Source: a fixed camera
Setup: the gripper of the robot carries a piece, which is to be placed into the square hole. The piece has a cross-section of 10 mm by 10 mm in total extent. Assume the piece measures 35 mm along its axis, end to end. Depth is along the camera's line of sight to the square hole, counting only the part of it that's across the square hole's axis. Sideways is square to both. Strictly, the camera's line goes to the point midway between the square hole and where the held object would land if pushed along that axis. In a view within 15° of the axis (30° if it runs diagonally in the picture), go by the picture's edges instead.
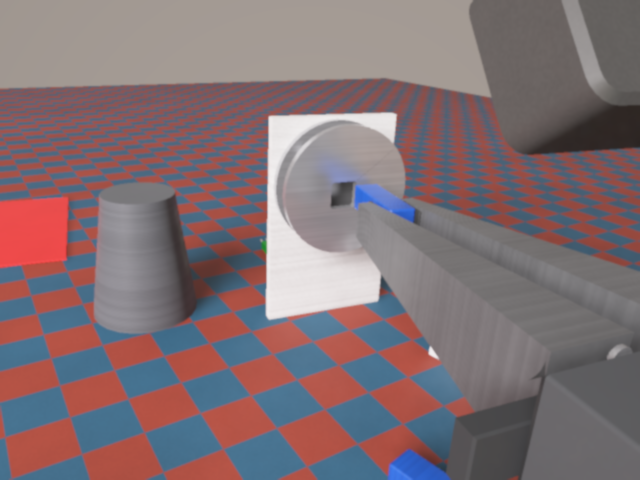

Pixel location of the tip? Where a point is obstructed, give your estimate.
x=365, y=195
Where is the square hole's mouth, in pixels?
x=343, y=195
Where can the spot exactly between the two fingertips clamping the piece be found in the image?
x=382, y=215
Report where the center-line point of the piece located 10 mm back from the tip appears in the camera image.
x=374, y=202
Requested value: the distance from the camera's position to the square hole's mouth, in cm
23.0 cm
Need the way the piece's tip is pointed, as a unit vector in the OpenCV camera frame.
[-0.29, -0.34, 0.89]
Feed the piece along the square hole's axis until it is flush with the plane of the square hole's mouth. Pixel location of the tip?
x=363, y=194
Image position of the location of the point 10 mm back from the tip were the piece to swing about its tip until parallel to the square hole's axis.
x=376, y=203
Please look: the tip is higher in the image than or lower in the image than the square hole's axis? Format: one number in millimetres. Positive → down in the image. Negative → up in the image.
-4.8
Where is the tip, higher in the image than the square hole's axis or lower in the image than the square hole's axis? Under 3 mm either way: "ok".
Higher
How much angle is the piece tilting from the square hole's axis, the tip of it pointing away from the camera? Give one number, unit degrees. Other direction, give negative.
5
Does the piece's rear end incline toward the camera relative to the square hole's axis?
Yes
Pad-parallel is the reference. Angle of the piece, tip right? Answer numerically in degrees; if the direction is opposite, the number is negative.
5
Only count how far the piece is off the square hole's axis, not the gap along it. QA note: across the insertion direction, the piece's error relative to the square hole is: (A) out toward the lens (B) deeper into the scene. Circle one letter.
B
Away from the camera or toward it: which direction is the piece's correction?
Toward the camera.
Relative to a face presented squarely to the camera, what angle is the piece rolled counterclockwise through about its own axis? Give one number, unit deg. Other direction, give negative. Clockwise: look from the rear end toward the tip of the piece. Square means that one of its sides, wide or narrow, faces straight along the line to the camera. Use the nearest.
36
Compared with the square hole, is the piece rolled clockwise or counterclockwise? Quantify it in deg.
0°
